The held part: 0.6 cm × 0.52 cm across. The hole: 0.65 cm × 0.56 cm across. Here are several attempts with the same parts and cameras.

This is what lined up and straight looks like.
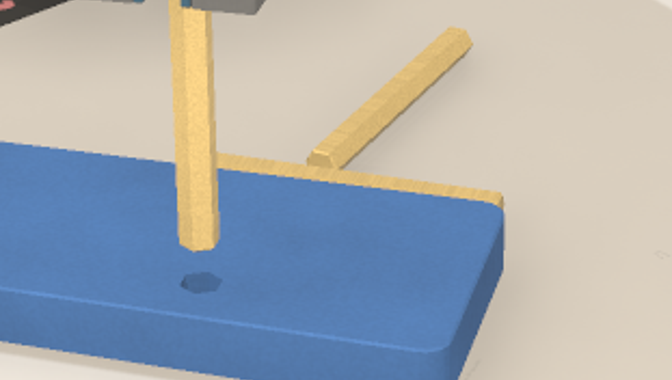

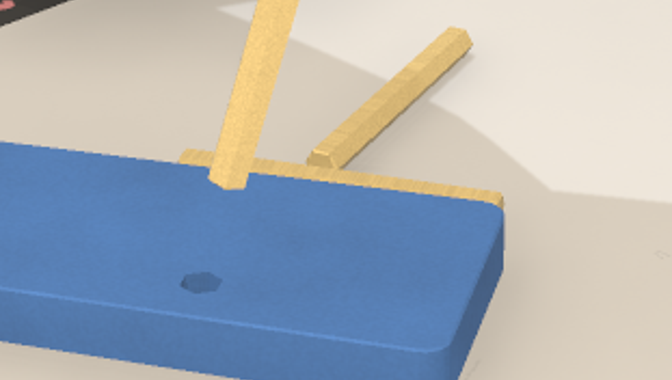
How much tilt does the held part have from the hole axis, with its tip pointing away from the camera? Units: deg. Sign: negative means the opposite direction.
+4.1
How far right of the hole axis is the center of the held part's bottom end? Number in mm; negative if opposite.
+4
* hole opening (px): (201, 282)
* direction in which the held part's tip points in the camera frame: [-0.16, 0.84, 0.52]
